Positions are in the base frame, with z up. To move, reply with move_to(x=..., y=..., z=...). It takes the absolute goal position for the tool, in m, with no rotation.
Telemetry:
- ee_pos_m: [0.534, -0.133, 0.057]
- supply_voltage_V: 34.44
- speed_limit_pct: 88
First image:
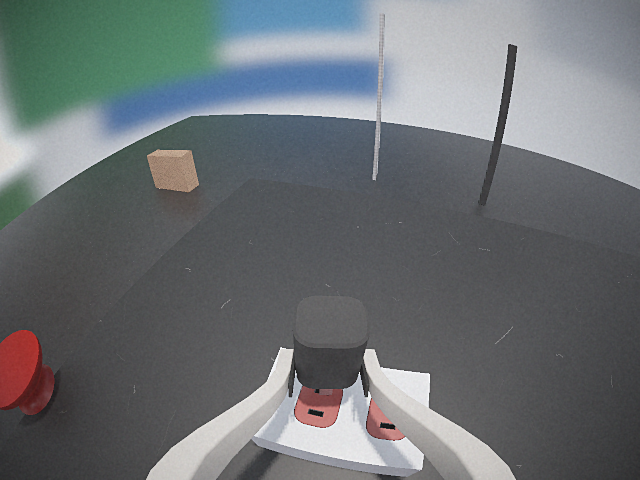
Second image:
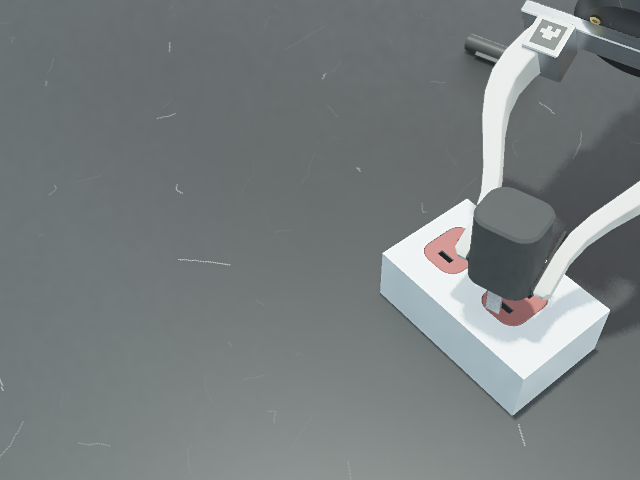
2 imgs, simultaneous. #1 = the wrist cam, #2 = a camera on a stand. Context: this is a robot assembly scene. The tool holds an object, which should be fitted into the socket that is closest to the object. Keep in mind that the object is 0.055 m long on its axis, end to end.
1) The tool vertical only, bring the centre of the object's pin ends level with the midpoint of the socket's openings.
move_to(x=0.534, y=-0.133, z=0.051)
